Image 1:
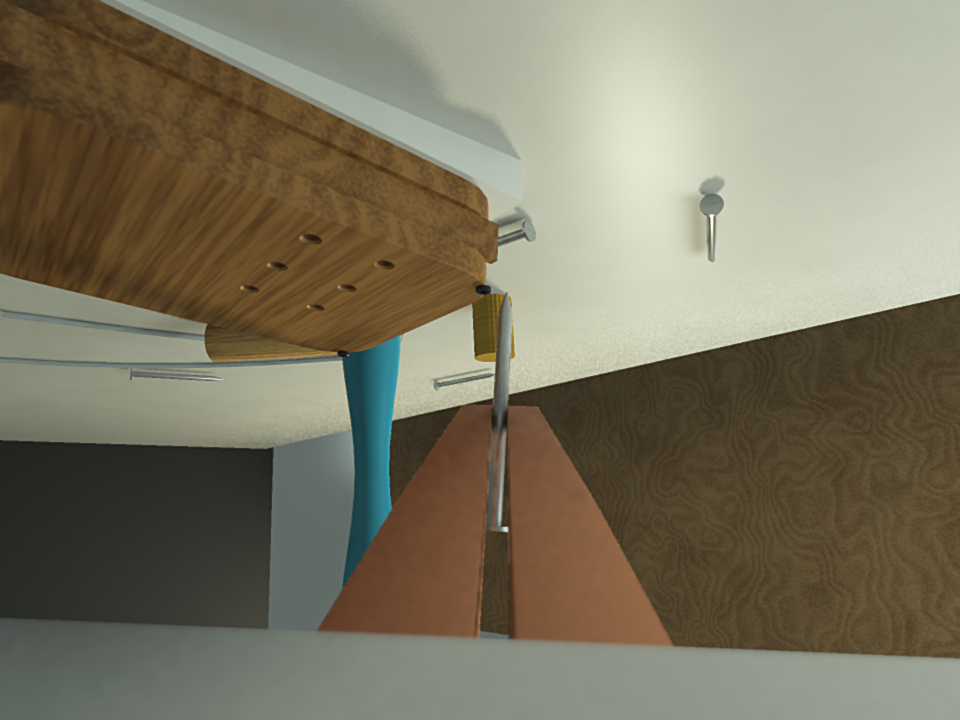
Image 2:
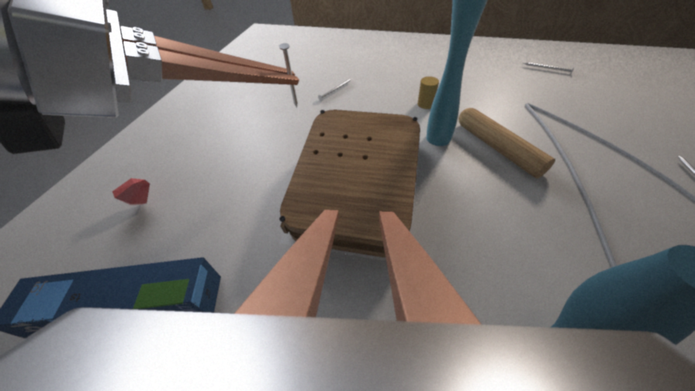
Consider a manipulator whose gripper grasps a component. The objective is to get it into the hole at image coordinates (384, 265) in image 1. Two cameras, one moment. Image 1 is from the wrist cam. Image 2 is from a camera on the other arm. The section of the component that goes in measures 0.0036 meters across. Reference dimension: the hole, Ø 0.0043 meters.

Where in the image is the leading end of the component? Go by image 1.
[506, 292]
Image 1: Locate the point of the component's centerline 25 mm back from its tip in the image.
[501, 390]
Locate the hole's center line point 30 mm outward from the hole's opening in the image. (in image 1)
[374, 372]
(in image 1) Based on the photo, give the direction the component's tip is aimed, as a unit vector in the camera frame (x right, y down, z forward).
[0.06, -0.97, 0.25]
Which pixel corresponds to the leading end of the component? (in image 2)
[296, 107]
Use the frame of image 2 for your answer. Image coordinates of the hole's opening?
[321, 134]
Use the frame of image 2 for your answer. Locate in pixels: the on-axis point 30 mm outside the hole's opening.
[316, 107]
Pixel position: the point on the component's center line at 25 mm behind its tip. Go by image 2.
[291, 83]
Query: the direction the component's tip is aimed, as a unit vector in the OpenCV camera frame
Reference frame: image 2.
[0.02, 0.57, 0.82]
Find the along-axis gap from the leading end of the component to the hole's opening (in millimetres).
10.4 mm
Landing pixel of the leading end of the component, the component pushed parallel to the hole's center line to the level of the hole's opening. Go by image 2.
[299, 116]
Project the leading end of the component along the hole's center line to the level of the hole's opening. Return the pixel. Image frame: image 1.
[507, 254]
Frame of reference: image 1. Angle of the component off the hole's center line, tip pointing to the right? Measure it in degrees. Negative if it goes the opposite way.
1
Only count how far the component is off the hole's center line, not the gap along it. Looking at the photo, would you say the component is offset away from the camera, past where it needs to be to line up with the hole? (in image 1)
No
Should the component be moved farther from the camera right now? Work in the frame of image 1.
Yes
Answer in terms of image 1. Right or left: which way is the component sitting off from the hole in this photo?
right
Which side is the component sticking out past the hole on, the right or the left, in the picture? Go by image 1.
right
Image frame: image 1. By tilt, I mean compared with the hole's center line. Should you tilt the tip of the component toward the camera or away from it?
away
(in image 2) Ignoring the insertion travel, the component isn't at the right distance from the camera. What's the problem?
It's too far from the camera.
